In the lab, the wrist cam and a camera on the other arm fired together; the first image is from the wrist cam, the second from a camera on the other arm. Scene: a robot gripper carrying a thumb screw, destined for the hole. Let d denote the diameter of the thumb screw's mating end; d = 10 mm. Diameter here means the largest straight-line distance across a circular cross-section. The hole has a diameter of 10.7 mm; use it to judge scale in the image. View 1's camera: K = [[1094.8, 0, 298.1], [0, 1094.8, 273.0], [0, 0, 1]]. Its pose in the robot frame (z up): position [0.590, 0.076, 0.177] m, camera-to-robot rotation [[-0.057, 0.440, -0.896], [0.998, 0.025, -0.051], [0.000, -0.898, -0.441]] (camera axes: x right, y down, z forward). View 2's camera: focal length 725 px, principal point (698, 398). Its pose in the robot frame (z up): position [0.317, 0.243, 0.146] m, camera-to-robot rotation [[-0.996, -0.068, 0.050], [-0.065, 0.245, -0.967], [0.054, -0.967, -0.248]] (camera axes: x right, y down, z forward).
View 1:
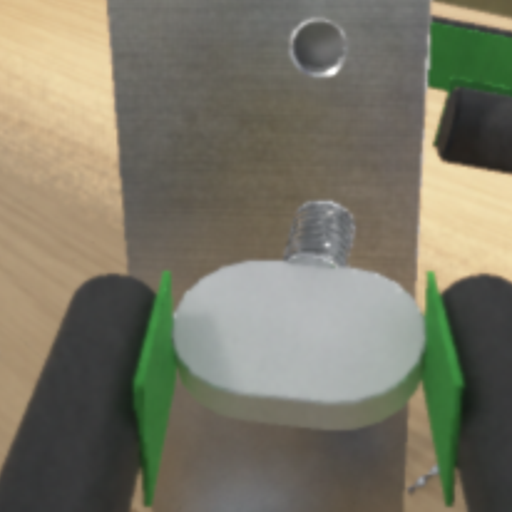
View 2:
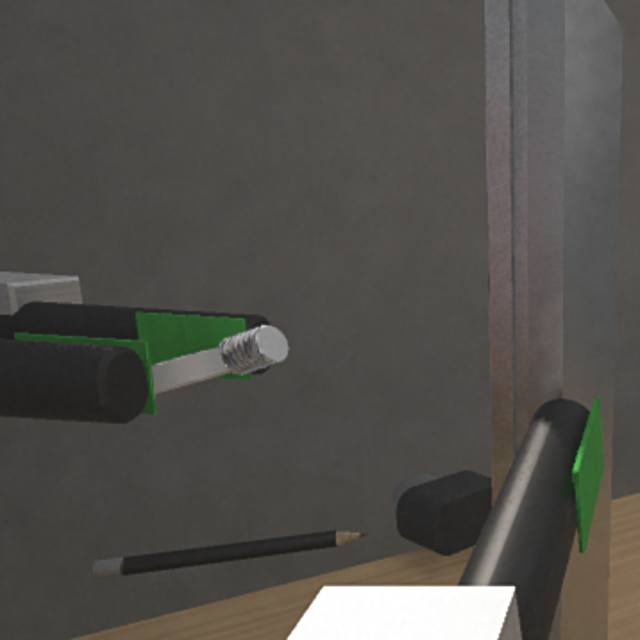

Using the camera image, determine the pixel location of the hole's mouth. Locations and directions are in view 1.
(318, 47)
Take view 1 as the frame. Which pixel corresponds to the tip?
(324, 222)
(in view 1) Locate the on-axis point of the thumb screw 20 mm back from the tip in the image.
(303, 317)
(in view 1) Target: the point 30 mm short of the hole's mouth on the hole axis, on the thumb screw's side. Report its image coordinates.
(311, 91)
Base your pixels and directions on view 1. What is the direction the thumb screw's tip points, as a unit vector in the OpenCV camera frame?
[0.17, -0.72, 0.68]
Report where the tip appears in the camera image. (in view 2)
(273, 343)
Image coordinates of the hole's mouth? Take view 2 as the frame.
(519, 310)
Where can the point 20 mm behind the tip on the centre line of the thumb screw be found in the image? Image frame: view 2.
(211, 363)
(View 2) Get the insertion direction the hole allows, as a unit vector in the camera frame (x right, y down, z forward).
[1.00, 0.07, -0.05]
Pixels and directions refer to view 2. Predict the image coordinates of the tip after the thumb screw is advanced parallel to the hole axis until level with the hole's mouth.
(515, 359)
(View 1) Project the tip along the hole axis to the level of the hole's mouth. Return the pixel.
(335, 104)
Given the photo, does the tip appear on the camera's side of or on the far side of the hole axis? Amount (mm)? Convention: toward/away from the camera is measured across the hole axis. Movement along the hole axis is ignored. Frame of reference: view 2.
1 mm to the camera's side
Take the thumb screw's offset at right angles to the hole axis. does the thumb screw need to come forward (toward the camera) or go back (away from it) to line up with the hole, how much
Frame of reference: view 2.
back, 1 mm
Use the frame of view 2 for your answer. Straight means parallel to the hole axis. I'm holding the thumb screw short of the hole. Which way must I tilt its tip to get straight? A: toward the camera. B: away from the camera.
B
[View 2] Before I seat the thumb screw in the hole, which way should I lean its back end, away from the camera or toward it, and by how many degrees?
Toward the camera, by 11 degrees.
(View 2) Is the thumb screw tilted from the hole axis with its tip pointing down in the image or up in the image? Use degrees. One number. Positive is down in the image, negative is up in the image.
-19
